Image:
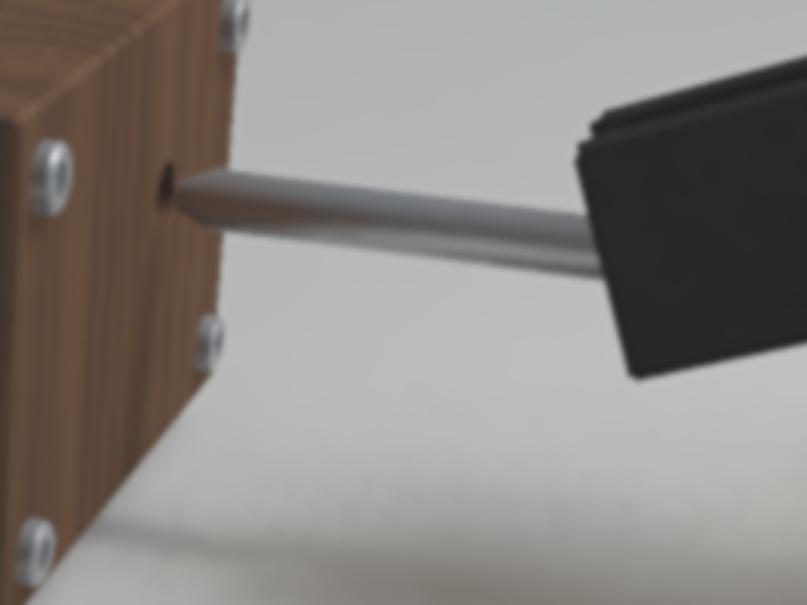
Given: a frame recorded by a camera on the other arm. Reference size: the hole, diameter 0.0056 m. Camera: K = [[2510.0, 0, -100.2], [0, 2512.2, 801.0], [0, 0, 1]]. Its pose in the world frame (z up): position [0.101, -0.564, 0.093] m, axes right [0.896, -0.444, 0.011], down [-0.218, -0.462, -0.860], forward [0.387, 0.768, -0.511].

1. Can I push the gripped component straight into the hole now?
Yes. It's lined up and straight, so guide it straight in.

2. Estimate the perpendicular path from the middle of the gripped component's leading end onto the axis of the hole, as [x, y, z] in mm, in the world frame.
[0.0, 0.0, -0.1]

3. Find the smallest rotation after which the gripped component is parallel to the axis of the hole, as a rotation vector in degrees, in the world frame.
[0, 0, 0]

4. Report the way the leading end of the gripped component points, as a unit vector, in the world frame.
[-0.67, 0.74, 0.00]

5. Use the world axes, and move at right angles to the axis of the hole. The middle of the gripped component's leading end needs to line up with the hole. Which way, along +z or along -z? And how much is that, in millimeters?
0 mm
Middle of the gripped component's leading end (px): (179, 195)
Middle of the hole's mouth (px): (165, 194)
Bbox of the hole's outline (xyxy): [155, 160, 175, 228]
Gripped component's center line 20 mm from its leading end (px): (414, 225)
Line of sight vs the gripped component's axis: 76 degrees
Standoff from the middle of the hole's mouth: 1 mm
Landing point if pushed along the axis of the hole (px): (165, 193)
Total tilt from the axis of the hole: 0 degrees
